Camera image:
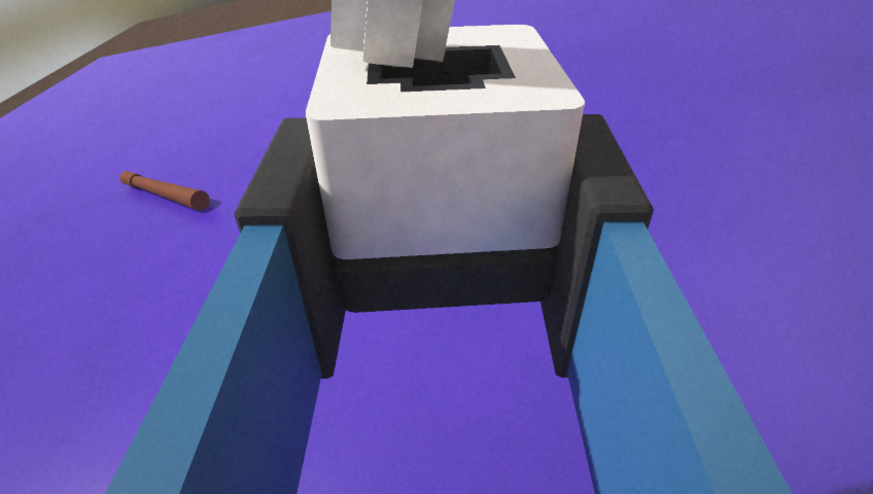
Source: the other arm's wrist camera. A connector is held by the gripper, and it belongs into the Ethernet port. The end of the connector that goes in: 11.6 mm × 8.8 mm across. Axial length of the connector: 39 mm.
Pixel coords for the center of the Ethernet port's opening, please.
(438, 63)
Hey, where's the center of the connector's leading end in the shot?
(387, 41)
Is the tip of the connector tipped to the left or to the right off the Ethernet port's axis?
left
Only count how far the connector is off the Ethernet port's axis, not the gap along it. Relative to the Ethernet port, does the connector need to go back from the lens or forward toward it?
Forward toward the lens, 2.7 mm.
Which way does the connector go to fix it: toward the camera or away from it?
Toward the camera, 2.7 mm.
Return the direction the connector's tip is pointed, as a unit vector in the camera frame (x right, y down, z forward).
[-0.18, 0.69, 0.70]
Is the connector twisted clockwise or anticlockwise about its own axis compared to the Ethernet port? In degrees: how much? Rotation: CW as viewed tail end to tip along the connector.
1° anticlockwise
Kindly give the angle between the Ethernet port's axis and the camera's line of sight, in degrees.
70
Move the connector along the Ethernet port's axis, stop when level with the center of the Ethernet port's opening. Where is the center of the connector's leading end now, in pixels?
(388, 56)
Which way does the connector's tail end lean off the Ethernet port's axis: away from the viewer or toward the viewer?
toward
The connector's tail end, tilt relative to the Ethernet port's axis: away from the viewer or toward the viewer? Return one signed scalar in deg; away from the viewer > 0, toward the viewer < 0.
-7
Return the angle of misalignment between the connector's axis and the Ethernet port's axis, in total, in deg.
13
